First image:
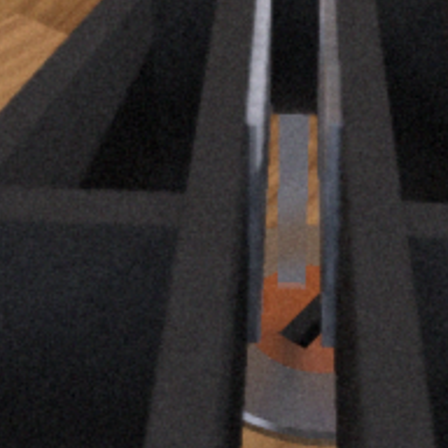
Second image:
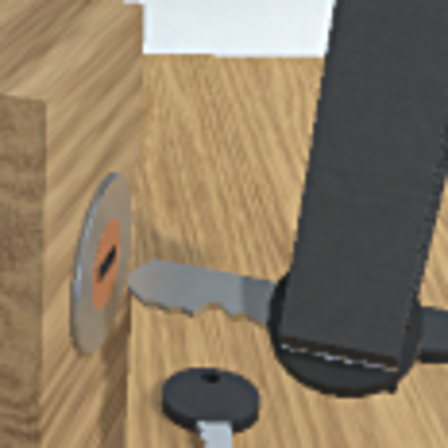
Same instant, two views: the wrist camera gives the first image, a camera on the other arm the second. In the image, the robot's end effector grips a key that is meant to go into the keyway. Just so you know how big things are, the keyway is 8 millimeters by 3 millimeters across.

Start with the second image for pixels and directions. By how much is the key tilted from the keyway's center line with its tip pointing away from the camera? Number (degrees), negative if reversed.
0.0

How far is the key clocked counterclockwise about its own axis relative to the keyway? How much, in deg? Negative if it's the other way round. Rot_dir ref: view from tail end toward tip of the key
34.7

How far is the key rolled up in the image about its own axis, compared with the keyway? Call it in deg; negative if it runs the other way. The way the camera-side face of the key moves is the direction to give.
-34.7

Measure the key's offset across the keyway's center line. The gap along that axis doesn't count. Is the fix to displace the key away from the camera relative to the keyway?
No

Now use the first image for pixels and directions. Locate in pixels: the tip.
[291, 279]

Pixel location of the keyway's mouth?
[316, 316]

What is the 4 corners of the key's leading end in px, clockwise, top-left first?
[278, 270], [305, 271], [305, 288], [277, 287]

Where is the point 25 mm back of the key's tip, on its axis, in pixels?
[295, 40]

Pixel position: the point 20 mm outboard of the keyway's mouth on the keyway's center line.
[321, 133]

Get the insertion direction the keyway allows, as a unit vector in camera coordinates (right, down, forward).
[0.03, 0.91, 0.41]

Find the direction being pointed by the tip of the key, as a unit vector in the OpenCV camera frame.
[0.03, 0.91, 0.41]

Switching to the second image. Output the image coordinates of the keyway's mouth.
[106, 264]

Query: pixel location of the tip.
[129, 281]

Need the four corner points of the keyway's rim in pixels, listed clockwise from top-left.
[115, 243], [114, 261], [97, 286], [98, 267]

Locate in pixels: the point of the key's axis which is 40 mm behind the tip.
[418, 337]

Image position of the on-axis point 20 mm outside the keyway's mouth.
[245, 290]

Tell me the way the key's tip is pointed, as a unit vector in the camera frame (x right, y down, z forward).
[-0.92, -0.13, 0.36]

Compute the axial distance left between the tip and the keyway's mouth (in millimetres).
3.4 mm

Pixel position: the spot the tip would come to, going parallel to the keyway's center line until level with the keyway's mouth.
[107, 277]

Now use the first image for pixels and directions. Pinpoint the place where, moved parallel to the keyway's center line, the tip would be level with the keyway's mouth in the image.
[291, 308]
